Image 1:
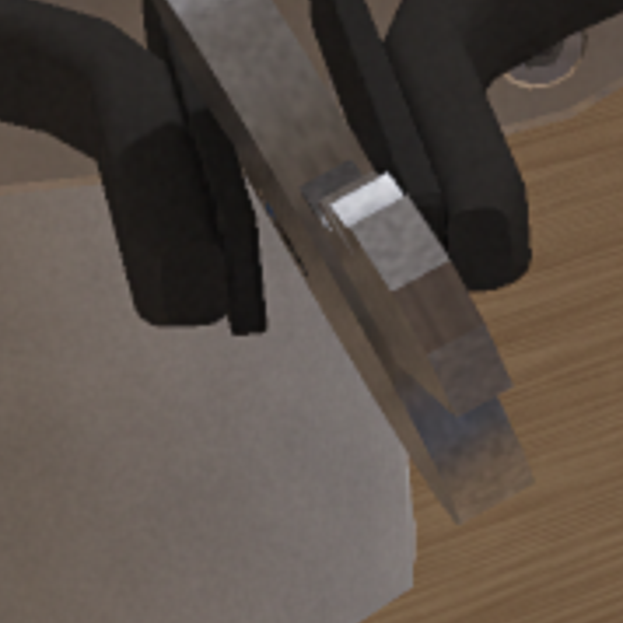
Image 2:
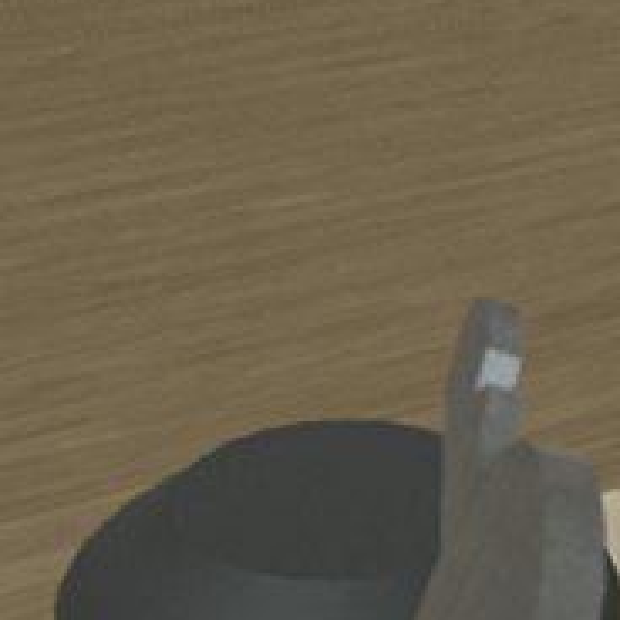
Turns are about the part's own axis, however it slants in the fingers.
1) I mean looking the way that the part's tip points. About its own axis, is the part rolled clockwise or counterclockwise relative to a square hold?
clockwise

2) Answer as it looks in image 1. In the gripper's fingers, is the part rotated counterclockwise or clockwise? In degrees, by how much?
counterclockwise, 22°
